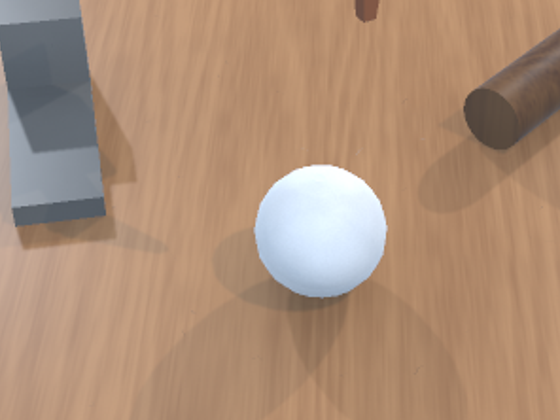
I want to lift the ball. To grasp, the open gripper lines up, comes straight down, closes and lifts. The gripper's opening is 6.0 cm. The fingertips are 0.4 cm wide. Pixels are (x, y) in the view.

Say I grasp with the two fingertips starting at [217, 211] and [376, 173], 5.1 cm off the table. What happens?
The fingers miss it, and close on air.
